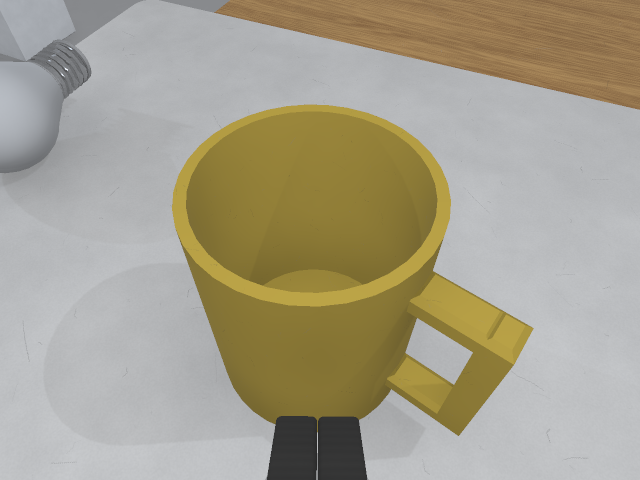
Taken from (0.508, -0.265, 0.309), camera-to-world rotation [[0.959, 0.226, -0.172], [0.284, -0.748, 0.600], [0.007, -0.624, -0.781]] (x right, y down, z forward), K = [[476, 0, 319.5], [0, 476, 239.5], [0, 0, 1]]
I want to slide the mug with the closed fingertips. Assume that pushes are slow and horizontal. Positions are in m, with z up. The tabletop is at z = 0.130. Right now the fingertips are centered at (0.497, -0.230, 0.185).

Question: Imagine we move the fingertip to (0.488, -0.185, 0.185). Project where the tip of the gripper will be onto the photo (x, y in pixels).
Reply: (329, 279)

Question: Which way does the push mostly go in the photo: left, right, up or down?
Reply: up

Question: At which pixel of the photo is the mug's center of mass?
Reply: (327, 299)

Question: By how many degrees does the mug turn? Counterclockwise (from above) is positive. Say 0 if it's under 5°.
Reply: 0

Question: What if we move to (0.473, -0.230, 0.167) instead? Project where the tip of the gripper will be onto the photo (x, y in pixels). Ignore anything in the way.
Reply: (235, 427)

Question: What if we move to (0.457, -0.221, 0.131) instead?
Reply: (218, 420)

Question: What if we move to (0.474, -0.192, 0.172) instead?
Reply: (281, 308)

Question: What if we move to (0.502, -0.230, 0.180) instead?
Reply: (335, 445)

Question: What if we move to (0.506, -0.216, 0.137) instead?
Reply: (353, 442)

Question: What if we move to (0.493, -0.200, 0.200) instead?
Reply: (333, 296)
